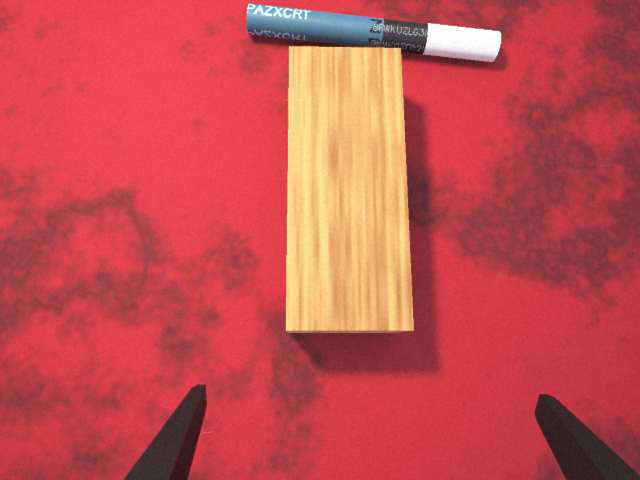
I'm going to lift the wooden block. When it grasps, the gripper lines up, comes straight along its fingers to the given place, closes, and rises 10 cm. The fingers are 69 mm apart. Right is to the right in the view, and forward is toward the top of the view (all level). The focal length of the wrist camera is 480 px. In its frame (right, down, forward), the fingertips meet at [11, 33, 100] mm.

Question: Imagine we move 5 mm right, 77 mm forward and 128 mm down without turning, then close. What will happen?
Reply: It's held firmly, and lifts cleanly.
